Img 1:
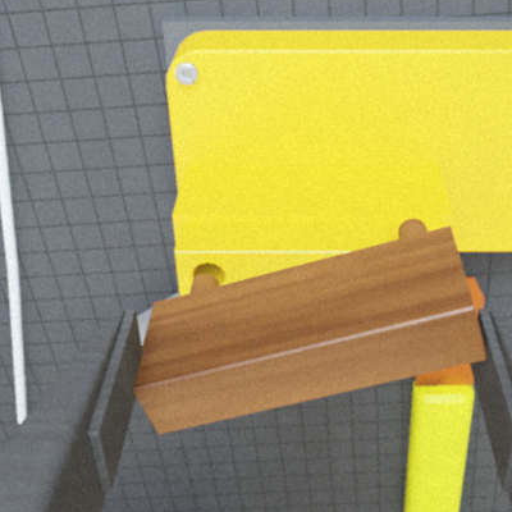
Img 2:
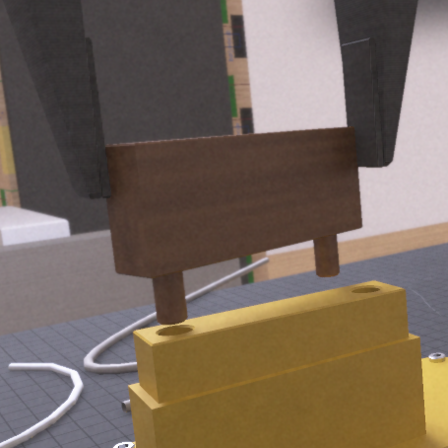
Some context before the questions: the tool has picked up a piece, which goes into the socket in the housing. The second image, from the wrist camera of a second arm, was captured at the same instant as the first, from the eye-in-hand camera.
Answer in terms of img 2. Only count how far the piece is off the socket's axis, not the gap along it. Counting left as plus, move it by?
-4.1 mm
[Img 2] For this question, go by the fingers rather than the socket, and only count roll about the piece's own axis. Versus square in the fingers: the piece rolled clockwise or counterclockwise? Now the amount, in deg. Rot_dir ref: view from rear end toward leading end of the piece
counterclockwise, 17.6°
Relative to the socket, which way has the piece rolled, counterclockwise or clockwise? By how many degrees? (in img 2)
counterclockwise, 17.6°
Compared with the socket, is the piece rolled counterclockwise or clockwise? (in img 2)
counterclockwise
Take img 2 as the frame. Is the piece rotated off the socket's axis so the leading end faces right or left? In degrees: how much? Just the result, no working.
0.0°
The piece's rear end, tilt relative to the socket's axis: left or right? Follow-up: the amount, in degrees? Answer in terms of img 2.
0.0°
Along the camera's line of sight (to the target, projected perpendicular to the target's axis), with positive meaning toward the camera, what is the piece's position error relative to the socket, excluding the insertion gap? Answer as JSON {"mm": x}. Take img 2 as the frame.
{"mm": -5.8}
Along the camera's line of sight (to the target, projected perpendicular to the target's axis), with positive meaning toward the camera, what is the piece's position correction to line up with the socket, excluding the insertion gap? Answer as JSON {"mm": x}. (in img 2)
{"mm": 5.8}
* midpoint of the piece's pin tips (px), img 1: x=306, y=257
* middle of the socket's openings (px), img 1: x=313, y=277
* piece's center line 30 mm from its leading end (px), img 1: x=306, y=346
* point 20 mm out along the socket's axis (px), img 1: x=313, y=333
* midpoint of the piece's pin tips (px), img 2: x=258, y=296
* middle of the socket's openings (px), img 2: x=277, y=308
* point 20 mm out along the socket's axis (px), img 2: x=269, y=222
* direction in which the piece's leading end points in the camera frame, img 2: [0.07, 0.99, 0.16]
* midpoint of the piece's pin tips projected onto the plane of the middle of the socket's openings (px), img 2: x=259, y=304
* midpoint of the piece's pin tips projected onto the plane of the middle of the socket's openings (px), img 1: x=306, y=252
